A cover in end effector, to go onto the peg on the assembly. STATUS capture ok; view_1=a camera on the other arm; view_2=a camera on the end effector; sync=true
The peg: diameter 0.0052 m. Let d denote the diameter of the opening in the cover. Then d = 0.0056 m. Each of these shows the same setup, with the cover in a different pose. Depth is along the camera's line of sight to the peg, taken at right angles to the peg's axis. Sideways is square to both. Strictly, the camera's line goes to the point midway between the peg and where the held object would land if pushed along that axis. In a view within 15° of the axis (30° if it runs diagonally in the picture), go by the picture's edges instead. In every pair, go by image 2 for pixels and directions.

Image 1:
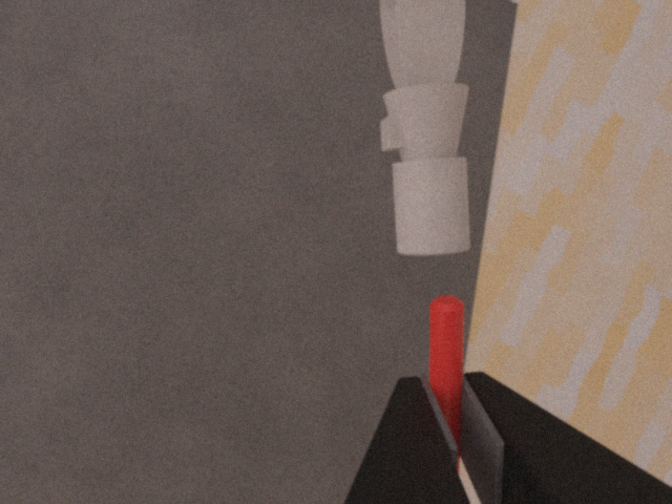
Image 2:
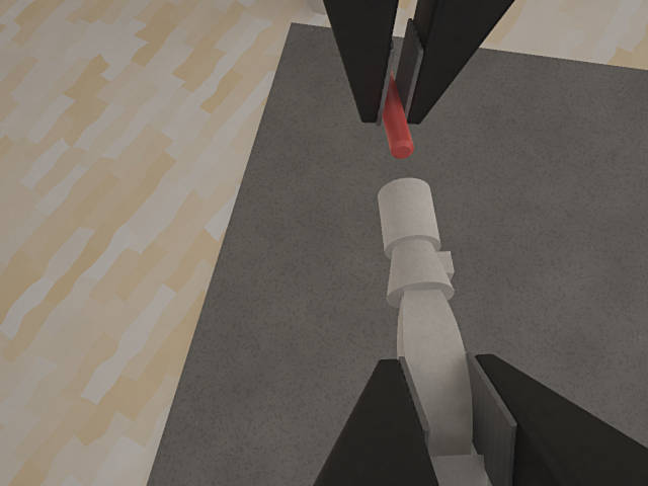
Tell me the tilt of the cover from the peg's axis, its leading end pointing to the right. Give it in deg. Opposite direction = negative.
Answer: 3.8
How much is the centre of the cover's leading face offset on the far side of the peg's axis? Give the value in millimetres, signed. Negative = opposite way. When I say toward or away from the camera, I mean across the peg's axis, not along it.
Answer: 6.6
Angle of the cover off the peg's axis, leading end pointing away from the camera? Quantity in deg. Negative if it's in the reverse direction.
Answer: -11.1
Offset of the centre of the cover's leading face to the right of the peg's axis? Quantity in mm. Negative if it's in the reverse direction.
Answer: -2.0

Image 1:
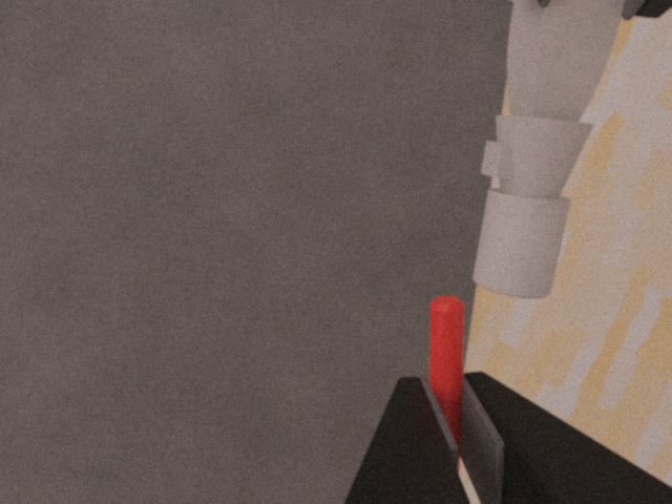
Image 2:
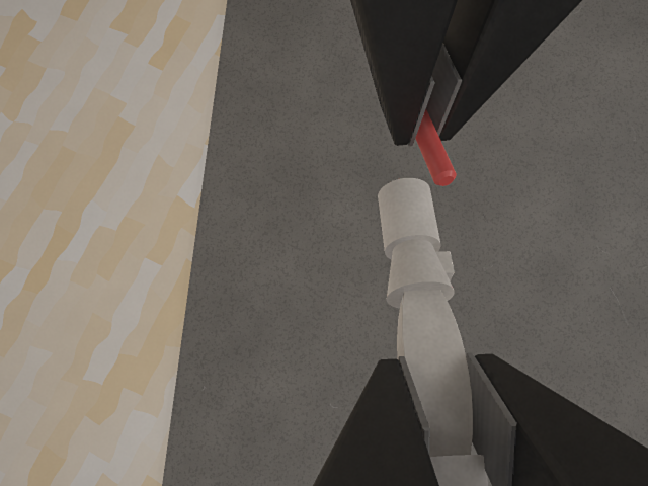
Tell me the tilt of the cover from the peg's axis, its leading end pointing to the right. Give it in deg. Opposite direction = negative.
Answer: 9.4
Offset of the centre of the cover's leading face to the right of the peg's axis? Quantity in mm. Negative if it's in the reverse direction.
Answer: -9.6

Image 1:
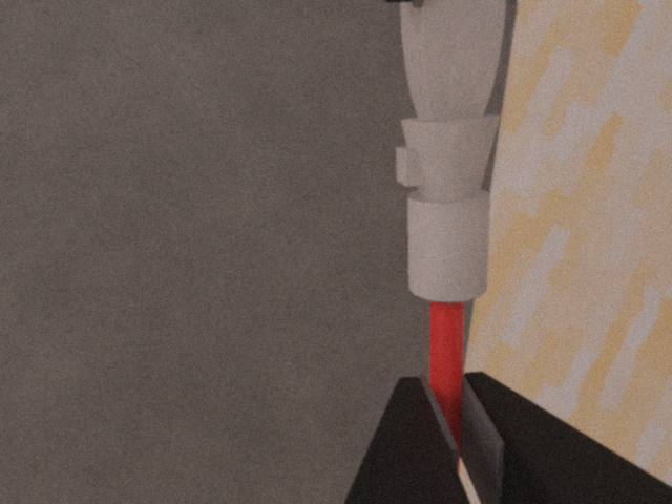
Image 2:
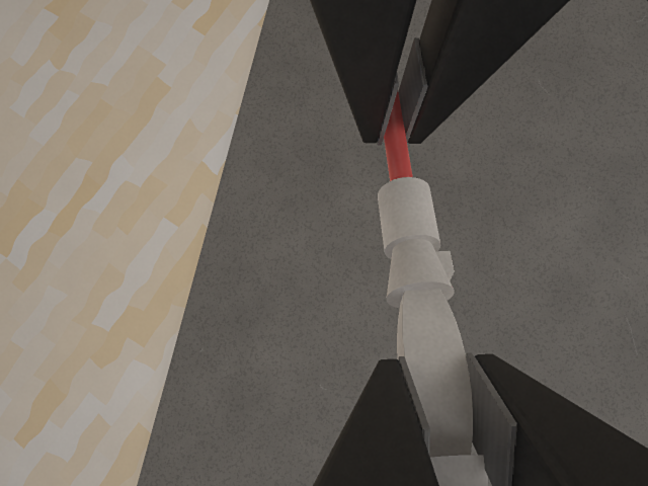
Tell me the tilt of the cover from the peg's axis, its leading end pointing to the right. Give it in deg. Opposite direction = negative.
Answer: -0.1
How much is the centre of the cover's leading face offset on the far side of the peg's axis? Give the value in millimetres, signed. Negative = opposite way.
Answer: 0.0
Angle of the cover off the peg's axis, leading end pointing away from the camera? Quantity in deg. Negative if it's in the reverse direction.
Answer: -0.4
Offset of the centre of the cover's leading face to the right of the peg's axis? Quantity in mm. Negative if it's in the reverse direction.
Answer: 0.0

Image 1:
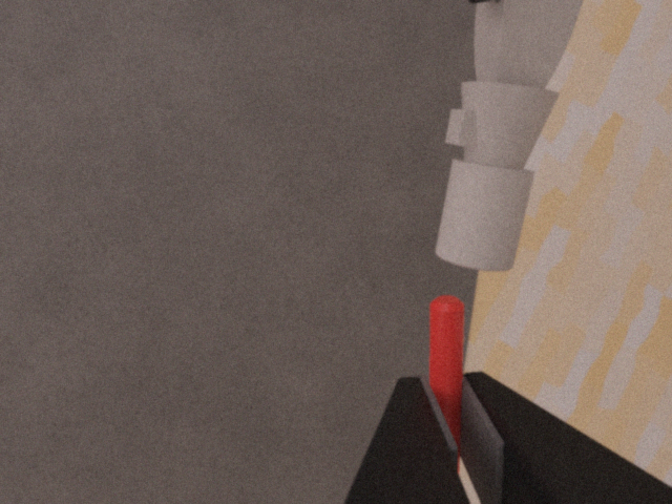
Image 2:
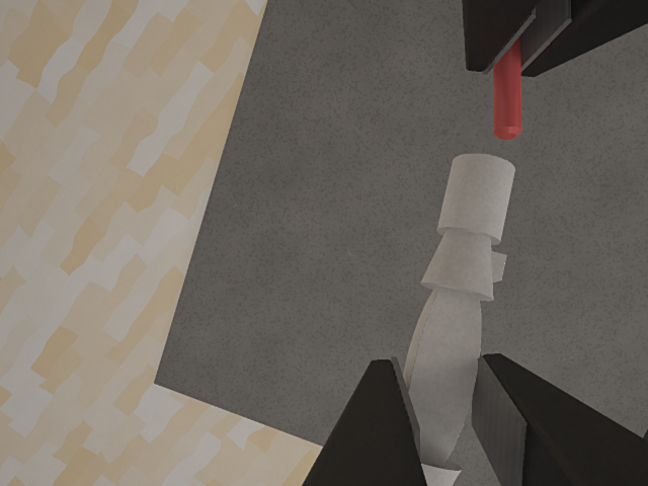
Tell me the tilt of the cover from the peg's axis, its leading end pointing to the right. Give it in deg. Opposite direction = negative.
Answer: 11.0
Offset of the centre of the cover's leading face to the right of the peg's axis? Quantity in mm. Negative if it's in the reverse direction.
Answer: -4.3

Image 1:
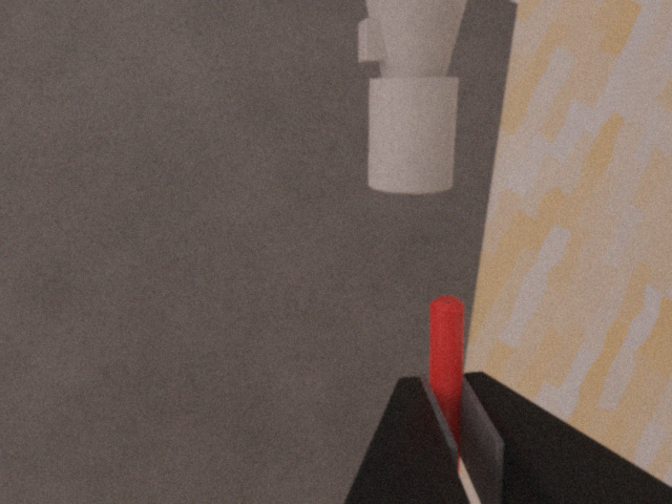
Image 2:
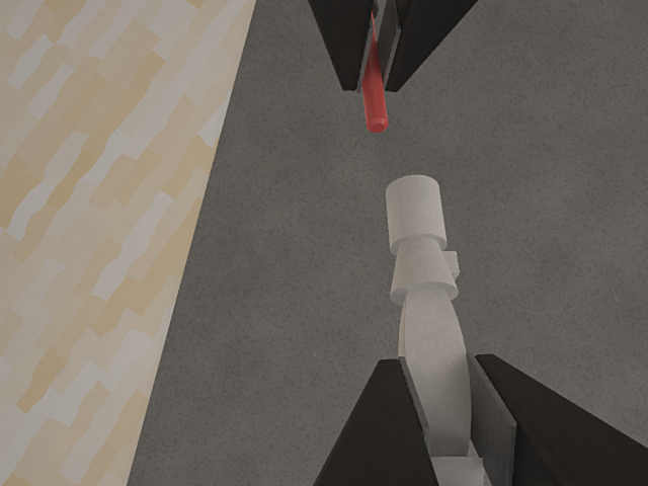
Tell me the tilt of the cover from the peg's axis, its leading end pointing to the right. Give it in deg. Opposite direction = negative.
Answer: 2.2
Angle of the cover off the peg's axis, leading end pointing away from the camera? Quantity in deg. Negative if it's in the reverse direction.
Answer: 0.6
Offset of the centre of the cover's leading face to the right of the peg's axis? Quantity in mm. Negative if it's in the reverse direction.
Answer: 5.7
